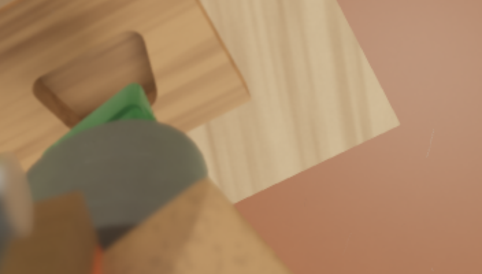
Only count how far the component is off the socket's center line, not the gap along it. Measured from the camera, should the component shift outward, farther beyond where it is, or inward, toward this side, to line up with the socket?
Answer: Inward
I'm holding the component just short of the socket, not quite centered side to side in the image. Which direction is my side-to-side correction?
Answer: Leftward.
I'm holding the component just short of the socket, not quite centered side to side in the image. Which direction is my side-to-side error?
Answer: Rightward.
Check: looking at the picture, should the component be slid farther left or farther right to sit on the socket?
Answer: Farther left
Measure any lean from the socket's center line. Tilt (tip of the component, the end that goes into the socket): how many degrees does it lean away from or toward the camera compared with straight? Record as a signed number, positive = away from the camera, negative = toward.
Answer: 2°
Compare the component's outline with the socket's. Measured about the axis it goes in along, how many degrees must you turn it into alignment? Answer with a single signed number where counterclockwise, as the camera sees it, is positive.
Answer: -10 degrees
